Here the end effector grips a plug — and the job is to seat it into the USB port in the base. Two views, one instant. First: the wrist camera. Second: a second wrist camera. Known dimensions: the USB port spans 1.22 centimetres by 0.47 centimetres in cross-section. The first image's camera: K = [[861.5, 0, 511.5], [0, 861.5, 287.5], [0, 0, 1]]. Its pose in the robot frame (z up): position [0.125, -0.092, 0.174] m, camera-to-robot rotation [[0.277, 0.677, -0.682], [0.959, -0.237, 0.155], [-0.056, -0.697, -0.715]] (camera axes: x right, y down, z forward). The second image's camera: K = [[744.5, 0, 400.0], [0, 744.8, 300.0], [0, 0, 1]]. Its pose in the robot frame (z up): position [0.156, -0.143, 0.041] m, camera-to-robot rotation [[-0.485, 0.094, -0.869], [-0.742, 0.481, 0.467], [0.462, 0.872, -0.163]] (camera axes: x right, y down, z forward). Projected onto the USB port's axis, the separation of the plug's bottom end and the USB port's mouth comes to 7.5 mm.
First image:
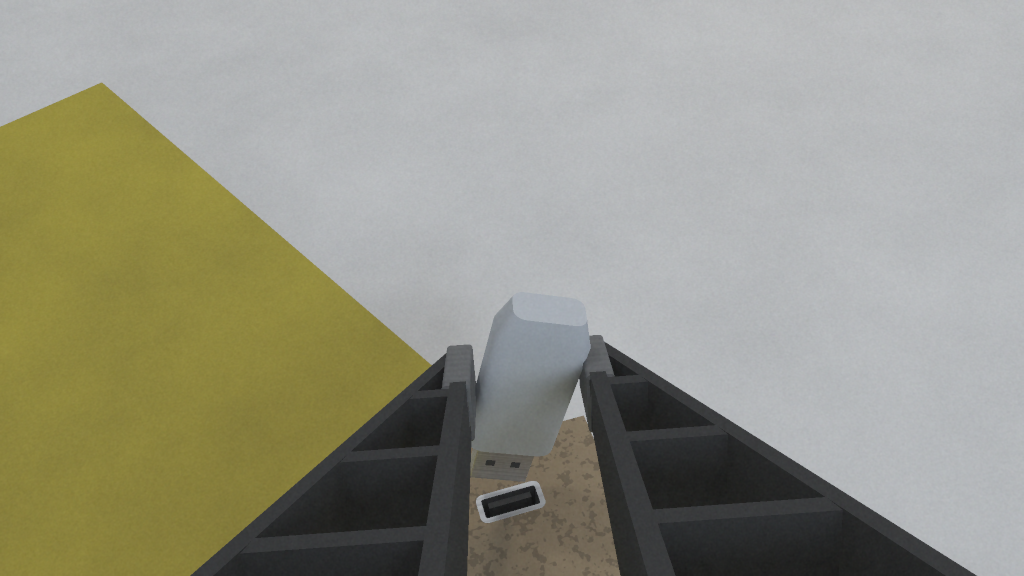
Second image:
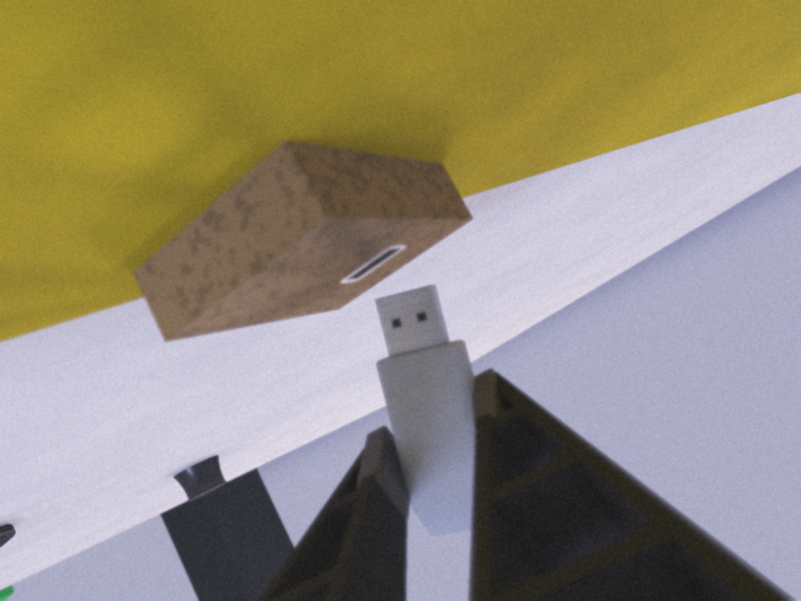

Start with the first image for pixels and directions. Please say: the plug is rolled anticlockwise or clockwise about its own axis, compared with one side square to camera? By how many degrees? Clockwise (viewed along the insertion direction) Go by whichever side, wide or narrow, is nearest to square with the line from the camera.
17° anticlockwise
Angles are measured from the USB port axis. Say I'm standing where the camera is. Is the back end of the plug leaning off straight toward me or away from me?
Away
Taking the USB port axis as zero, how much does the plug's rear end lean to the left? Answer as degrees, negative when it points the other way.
-16
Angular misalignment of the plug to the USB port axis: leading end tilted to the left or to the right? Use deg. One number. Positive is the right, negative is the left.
-16
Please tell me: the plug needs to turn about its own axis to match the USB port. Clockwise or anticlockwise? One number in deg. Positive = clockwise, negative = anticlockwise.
-13
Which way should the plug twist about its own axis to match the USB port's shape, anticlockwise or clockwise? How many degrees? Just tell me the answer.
13° anticlockwise
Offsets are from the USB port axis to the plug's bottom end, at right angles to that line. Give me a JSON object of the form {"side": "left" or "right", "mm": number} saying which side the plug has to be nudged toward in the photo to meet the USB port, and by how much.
{"side": "right", "mm": 2}
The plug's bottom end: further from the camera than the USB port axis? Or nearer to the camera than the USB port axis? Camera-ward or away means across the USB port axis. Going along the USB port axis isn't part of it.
further
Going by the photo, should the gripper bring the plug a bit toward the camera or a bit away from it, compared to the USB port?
A bit toward the camera, 3 mm.
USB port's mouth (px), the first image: [510, 501]
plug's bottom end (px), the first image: [497, 471]
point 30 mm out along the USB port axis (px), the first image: [501, 420]
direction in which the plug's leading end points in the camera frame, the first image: [-0.21, 0.74, 0.64]
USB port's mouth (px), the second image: [373, 264]
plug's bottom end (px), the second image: [405, 291]
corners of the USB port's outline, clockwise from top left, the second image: [345, 280], [390, 248], [401, 247], [357, 278]
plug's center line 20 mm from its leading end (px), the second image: [429, 388]
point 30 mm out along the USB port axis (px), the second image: [444, 399]
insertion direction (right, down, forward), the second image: [-0.46, -0.87, 0.16]
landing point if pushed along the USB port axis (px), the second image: [387, 259]
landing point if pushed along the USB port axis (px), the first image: [499, 490]
